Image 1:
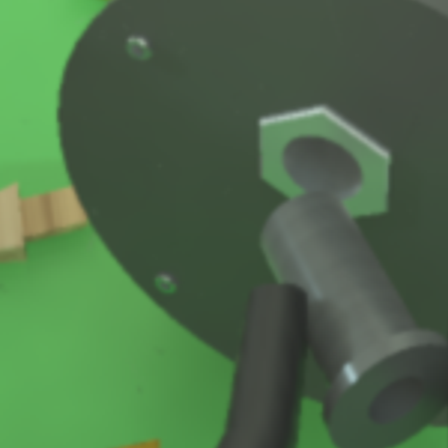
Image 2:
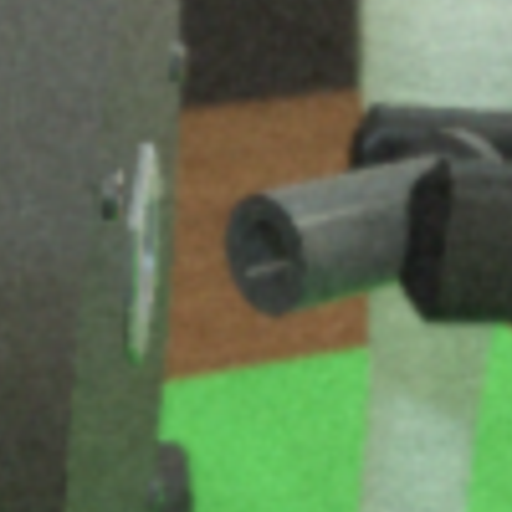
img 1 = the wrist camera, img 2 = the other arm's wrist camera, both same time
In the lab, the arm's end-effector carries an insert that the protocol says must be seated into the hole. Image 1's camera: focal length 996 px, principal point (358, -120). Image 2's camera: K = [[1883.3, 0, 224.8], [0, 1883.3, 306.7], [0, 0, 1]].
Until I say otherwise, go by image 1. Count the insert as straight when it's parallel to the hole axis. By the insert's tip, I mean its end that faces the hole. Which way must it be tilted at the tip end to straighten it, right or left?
right
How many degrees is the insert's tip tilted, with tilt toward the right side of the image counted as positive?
-40°
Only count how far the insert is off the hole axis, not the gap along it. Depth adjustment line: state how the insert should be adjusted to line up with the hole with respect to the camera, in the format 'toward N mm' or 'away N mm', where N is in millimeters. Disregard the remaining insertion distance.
away 1.1 mm
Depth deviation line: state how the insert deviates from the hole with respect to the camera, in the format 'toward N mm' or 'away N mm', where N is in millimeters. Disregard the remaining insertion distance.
toward 1.1 mm
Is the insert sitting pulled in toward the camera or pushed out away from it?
Pulled in toward the camera, 1.1 mm.
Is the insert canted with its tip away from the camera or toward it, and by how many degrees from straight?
Tip away from the camera, 20°
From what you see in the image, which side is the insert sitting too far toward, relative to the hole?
The right
